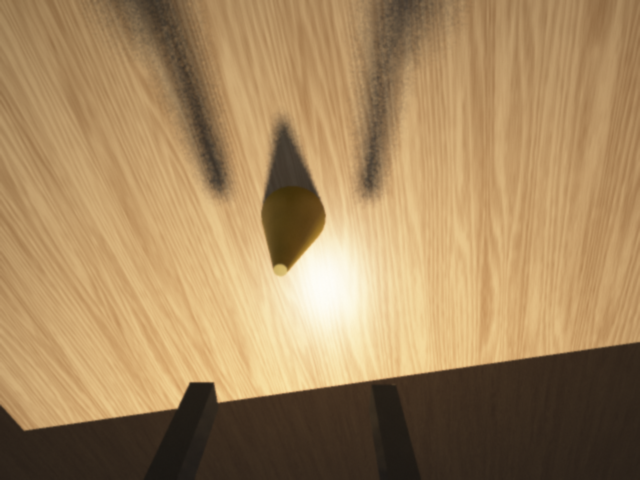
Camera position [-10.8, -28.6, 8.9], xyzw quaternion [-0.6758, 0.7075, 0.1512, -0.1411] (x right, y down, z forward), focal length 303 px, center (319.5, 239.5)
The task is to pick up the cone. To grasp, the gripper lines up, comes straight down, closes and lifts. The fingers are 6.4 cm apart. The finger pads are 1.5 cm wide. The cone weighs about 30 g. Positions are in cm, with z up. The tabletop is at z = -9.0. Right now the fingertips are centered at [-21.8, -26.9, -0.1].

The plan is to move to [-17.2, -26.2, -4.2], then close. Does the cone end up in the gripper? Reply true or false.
true
